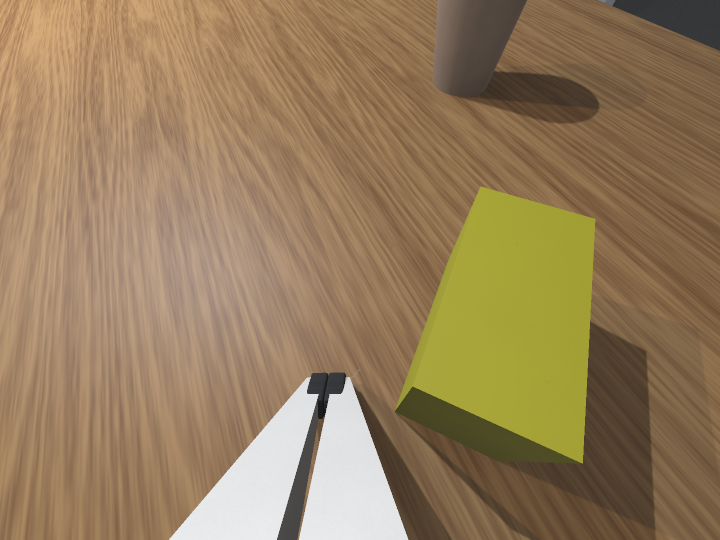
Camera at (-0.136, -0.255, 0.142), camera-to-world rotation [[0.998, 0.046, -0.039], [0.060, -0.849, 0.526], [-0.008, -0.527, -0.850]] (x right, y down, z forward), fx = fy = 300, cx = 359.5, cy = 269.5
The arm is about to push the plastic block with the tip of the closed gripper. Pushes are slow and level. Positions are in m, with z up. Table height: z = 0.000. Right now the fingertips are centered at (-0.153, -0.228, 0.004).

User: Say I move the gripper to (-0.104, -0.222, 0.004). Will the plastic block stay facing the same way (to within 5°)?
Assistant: No.
